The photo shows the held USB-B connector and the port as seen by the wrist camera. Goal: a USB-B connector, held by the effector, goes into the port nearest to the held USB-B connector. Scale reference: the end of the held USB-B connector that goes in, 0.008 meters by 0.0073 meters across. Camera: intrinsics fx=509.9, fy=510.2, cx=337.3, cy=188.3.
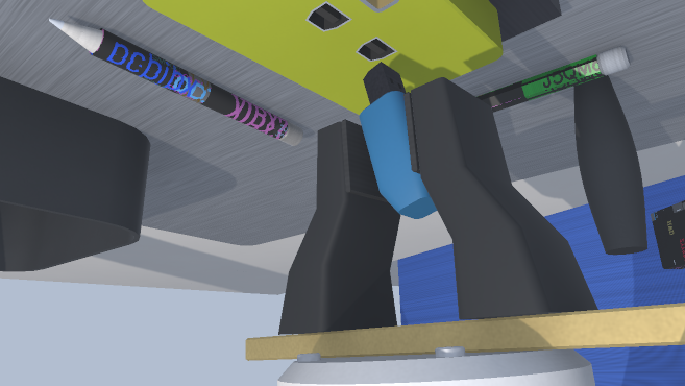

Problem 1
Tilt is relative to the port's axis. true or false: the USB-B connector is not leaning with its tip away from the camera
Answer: false

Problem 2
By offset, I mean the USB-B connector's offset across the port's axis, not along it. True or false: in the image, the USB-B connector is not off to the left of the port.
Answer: True

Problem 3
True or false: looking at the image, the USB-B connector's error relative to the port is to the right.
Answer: True

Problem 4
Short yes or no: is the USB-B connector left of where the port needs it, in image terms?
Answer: No

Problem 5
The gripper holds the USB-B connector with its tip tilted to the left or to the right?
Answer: The tip is tilted to the left.

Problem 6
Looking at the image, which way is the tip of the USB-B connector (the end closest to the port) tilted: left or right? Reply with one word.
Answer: left

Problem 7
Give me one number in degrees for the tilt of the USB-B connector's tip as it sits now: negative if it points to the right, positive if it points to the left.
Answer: +11°
